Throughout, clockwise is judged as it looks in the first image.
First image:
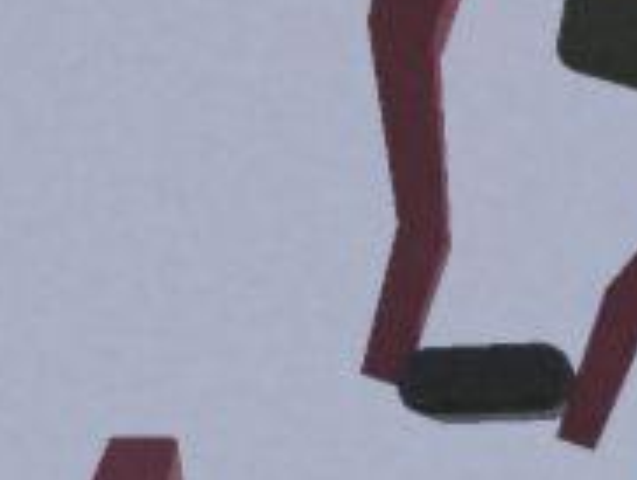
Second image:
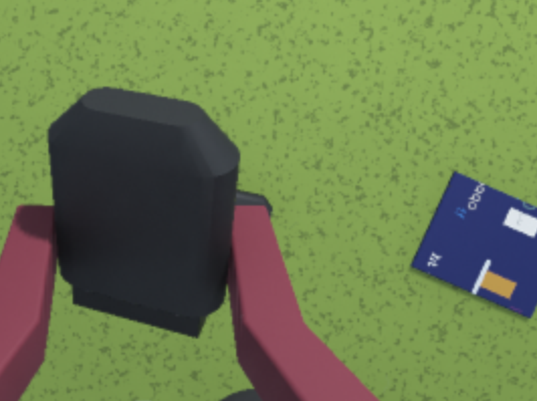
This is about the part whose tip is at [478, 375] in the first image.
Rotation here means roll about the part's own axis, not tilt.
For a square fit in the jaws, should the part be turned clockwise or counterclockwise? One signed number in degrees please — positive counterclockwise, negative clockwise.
-20
